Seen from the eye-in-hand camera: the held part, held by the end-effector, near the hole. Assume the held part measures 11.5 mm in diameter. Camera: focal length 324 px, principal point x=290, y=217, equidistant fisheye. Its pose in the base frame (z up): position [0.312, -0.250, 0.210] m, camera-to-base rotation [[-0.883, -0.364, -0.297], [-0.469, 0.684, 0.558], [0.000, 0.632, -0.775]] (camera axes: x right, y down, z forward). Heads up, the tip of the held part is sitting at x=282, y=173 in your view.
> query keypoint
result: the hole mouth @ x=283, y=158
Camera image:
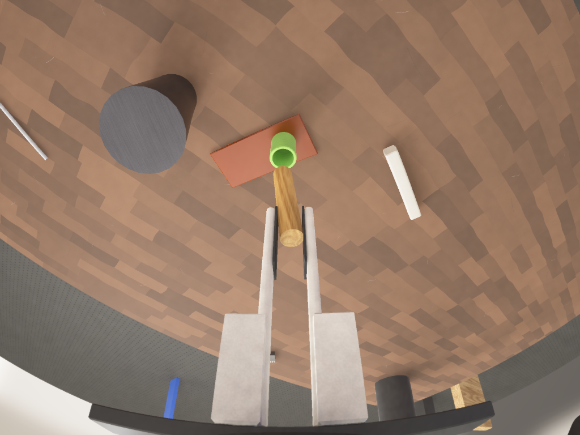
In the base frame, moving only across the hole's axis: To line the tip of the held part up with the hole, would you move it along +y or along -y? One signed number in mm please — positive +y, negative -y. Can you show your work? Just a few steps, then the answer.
Move right ≈ 0.0 mm, along [-0.90, -0.43, 0.00]
Move farther from the camera ≈ -4.2 mm, along [-0.43, 0.90, 0.00]
y: 0.0 × -0.43 + -4.2 × 0.9 = -3.8 mm
So: -3.8
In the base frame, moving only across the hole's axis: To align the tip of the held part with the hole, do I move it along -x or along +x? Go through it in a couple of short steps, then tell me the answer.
Move right ≈ 0.0 mm, along [-0.90, -0.43, 0.00]
Move farther from the camera ≈ -4.2 mm, along [-0.43, 0.90, 0.00]
x: 0.0 × -0.9 + -4.2 × -0.43 = 1.8 mm
So: +x
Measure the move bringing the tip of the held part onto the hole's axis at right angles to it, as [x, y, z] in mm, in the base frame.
[1.9, -3.8, 0.0]
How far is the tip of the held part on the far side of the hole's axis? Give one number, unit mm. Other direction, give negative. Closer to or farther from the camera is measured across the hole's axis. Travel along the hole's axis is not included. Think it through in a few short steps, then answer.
Tip at x=282, y=173, hole at x=283, y=158
Gap along the axis ≈ 12.5 mm
Pushed straight in, it lands at x=282, y=164
Its miss has a component of 5.6 px farther from the camera
Scale that way ≈ 1.33 px/mm
Offset = 5.6 / 1.33 = 4.2 mm
So: 4.2
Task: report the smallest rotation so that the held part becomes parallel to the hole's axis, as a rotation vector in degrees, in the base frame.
[-3, 5, 0]
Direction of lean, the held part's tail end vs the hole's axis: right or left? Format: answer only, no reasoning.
right
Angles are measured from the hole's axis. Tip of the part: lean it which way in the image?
Right
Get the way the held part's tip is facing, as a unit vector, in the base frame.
[0.08, 0.05, -1.00]
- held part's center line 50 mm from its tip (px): x=290, y=225
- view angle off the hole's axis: 29°
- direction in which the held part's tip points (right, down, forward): [-0.09, -0.62, 0.78]
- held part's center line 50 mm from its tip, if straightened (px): x=280, y=226
